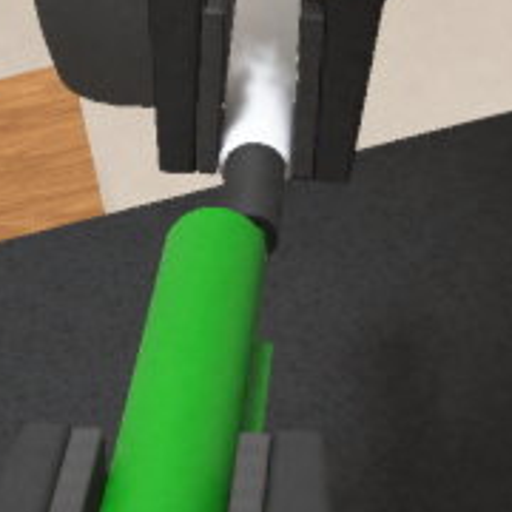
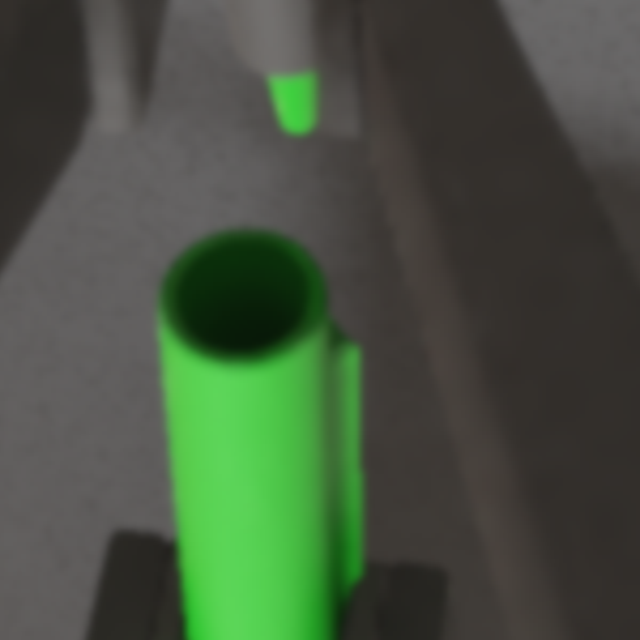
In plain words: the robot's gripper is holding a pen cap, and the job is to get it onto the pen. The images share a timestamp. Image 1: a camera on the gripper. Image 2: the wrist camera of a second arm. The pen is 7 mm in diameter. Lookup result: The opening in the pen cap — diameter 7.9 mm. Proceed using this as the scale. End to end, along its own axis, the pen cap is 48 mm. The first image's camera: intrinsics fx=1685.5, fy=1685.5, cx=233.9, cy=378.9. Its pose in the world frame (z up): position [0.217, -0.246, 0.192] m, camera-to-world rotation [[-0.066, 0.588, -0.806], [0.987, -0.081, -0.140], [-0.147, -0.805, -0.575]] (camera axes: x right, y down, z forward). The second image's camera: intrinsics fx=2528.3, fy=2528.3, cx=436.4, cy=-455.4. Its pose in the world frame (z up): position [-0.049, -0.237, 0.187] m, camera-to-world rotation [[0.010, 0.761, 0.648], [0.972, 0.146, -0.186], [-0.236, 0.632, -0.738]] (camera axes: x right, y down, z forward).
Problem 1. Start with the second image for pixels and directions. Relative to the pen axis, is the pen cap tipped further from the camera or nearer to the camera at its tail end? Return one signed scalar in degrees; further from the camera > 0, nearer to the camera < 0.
-6.0
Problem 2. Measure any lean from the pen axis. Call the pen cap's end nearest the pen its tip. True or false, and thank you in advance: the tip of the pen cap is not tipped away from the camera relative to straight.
False
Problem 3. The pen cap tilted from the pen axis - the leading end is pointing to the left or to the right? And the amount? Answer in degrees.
3.5 deg right
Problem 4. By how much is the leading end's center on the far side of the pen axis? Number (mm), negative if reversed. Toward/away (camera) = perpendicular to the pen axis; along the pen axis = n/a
-7.8
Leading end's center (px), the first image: [215, 251]
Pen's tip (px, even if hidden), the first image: [244, 289]
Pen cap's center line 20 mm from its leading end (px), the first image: [194, 366]
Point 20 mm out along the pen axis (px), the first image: [234, 421]
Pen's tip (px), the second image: [298, 116]
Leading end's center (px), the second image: [242, 295]
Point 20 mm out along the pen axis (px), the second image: [319, 285]
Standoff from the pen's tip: 5.4 mm
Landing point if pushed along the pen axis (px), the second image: [234, 247]
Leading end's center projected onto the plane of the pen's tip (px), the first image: [219, 218]
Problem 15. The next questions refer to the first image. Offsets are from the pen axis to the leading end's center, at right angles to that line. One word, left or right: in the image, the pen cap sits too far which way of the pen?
left
